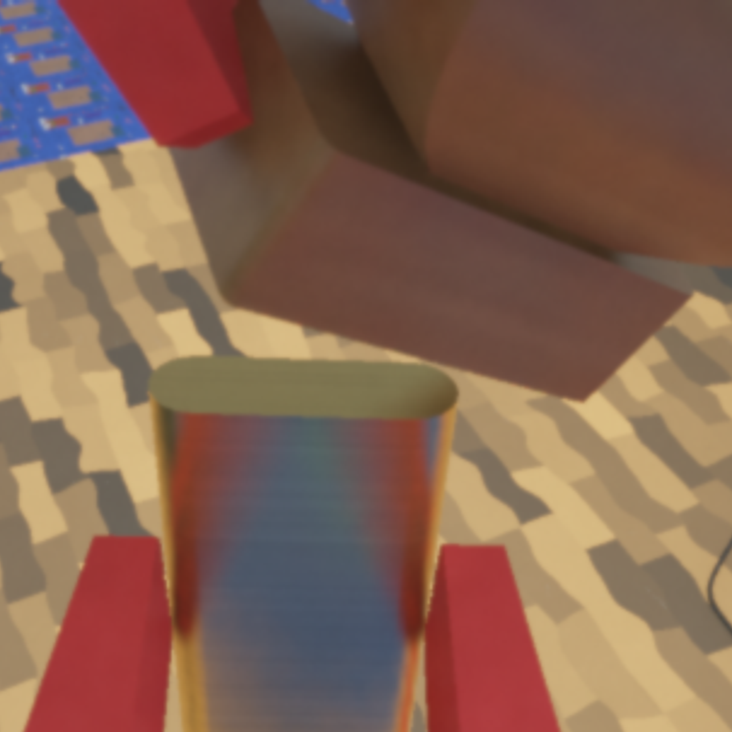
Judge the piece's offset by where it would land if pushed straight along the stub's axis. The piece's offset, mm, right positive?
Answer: 5 mm

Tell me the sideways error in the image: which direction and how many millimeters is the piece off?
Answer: Right, 5 mm

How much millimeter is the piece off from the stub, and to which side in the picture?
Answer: 5 mm to the right

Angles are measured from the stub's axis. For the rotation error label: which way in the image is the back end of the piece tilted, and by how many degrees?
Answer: Right, 31°

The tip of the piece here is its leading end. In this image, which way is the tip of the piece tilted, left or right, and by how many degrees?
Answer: Left, 31 degrees

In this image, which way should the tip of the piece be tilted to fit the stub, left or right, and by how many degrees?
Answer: Right, 31 degrees

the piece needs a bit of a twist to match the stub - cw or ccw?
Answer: cw

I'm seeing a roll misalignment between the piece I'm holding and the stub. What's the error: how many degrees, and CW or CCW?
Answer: 21° CCW

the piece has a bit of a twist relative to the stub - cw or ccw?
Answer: ccw
